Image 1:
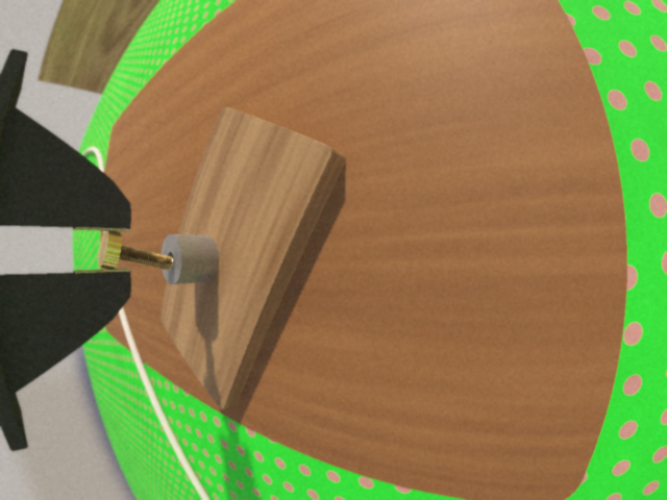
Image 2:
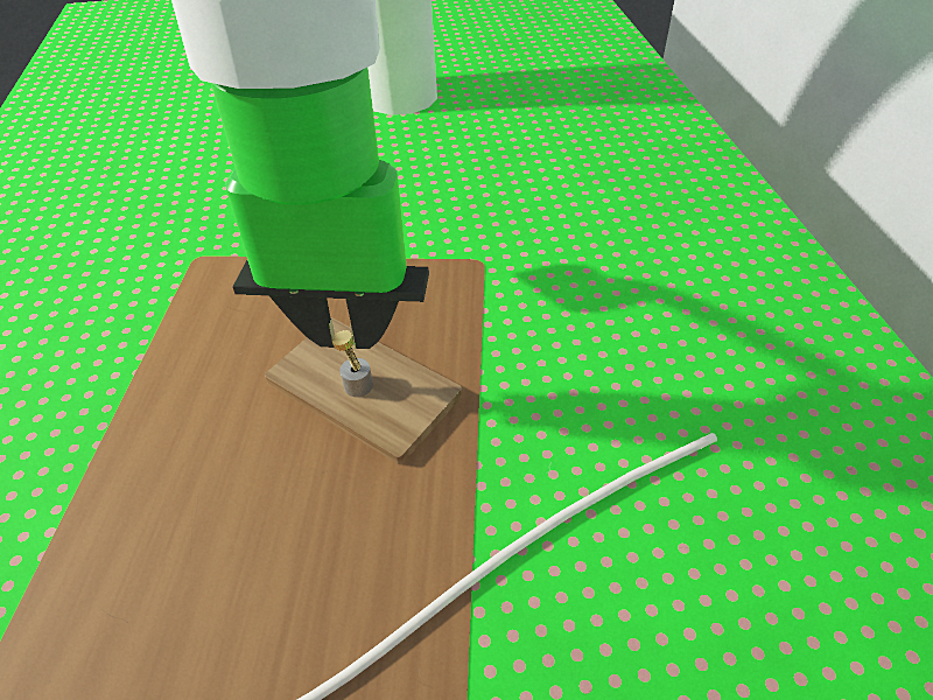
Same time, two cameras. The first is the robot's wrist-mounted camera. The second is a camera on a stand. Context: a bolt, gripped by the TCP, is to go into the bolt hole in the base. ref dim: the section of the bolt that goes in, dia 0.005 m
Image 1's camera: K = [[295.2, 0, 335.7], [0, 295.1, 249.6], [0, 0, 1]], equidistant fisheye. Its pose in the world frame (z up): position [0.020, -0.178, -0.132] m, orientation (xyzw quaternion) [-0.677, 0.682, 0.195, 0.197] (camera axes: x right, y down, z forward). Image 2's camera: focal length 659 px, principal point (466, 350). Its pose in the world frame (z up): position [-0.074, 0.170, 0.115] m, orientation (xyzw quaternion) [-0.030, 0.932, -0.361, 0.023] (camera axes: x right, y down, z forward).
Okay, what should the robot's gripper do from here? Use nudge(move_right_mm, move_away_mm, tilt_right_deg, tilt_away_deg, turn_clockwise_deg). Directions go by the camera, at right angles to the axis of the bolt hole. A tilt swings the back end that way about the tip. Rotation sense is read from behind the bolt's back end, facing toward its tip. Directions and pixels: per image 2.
nudge(-1.6, -0.2, 11, -5, 0)
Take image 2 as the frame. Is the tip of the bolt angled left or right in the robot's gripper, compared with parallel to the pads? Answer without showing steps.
right
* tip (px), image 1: (169, 263)
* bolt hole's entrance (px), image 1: (170, 259)
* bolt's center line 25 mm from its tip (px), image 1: (104, 248)
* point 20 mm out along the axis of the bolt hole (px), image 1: (118, 260)
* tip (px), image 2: (357, 367)
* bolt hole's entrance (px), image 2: (354, 369)
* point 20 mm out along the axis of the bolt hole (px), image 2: (349, 346)
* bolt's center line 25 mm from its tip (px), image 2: (342, 338)
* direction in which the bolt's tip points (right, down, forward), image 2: [0.23, 0.68, 0.70]
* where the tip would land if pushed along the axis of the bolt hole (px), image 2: (357, 368)
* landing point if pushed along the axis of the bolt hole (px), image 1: (171, 263)
